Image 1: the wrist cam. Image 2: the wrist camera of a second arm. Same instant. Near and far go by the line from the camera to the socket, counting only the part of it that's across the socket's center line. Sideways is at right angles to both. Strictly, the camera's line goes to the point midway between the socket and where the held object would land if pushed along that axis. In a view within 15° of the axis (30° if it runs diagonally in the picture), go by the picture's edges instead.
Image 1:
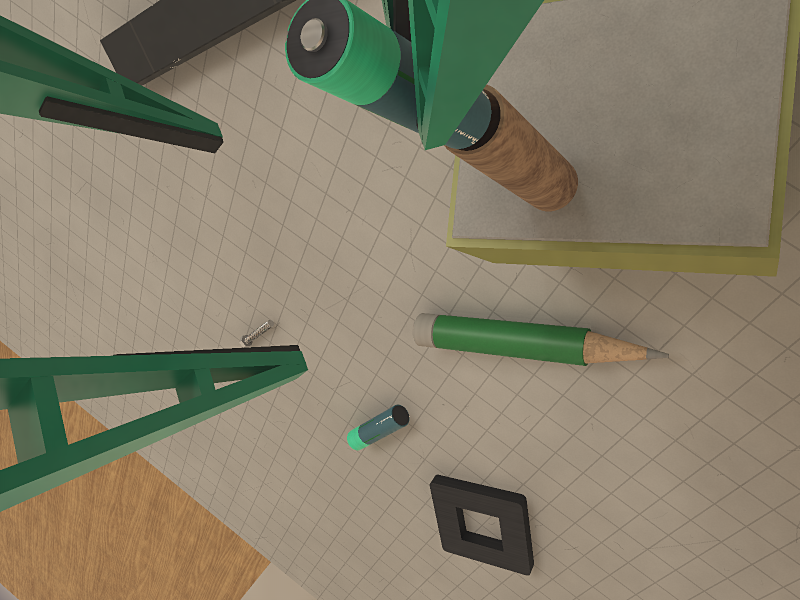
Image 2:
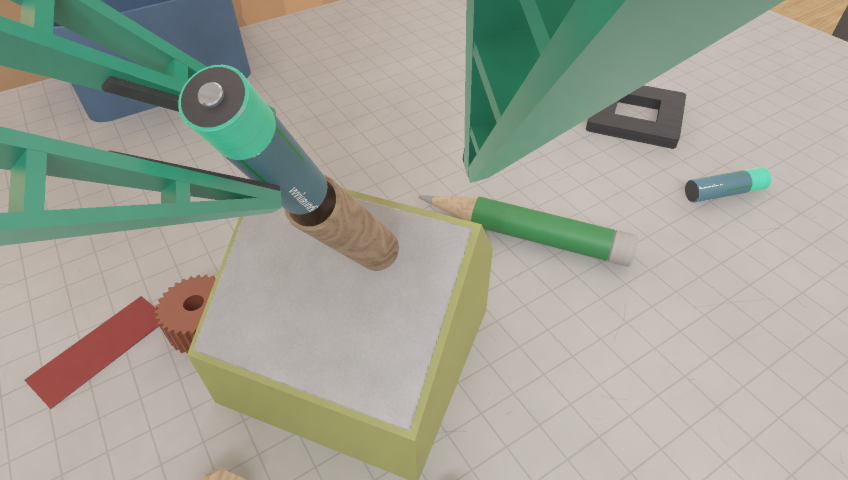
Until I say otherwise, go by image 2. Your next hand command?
Tilt the gripped battery's tail end 4 degrees left and 3 degrees down in the image, pivoting on its leading end. Move the gripped battery 2 mm down in the image. Then slide it straight in.
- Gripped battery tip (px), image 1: (462, 117)
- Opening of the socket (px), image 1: (470, 119)
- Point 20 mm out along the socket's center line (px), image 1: (431, 87)
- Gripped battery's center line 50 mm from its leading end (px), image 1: (316, 36)
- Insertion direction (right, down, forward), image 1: [0.49, 0.07, 0.87]
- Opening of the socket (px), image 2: (311, 201)
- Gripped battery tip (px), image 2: (302, 190)
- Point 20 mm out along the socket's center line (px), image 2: (279, 178)
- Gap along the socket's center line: 6 mm
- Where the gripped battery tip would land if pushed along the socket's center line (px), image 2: (310, 196)
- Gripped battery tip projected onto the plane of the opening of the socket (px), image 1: (472, 125)
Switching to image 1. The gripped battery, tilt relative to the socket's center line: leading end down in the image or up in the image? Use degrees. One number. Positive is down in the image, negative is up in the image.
-5
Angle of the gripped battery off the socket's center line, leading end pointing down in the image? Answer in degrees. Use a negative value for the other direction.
-5
